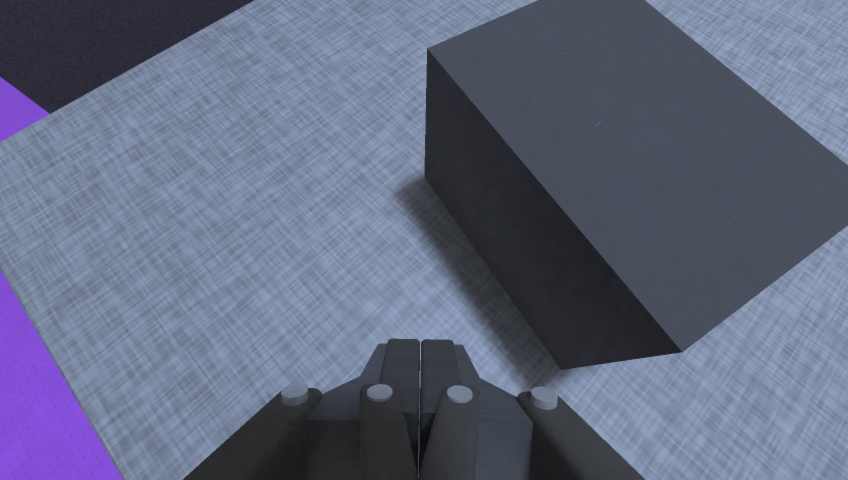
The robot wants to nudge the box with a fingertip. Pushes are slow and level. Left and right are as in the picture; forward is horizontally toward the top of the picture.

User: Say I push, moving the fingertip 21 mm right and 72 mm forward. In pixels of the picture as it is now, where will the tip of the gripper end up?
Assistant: (484, 131)

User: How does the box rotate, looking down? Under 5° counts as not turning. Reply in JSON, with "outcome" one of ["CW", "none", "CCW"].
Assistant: {"outcome": "CW"}

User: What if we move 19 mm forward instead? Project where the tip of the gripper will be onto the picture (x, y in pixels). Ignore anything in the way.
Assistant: (420, 292)

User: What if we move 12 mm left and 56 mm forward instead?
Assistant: (382, 175)

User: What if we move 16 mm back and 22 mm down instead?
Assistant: (419, 428)

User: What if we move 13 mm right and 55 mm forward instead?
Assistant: (464, 178)
